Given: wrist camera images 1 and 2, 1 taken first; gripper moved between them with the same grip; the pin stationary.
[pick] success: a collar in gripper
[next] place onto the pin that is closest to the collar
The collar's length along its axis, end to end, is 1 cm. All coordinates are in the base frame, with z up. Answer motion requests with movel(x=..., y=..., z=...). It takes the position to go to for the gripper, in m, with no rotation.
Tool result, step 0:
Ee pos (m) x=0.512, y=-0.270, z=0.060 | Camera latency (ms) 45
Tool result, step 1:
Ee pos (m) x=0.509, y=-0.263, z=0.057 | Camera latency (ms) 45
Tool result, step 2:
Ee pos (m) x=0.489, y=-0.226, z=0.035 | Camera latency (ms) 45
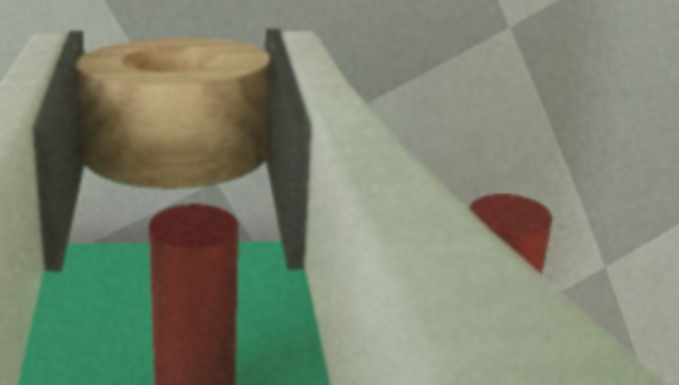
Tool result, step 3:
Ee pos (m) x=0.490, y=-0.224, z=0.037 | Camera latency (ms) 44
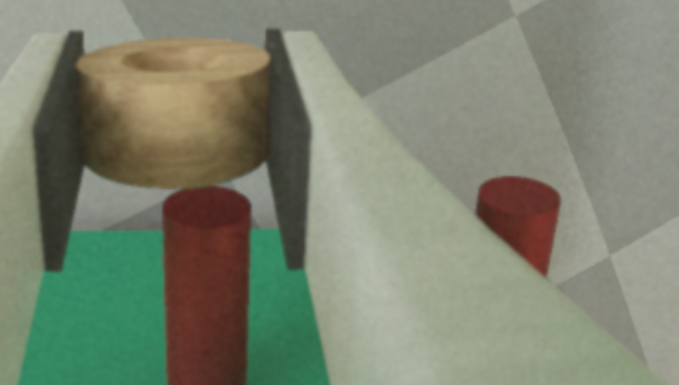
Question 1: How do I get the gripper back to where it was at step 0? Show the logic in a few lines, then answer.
Now at x=0.490, y=-0.224, z=0.037
Move by x=0.022, y=-0.046, z=0.023
x: 0.490 + 0.022 = 0.512
y: -0.224 - 0.046 = -0.270
z: 0.037 + 0.023 = 0.060
So: movel(x=0.512, y=-0.270, z=0.060)
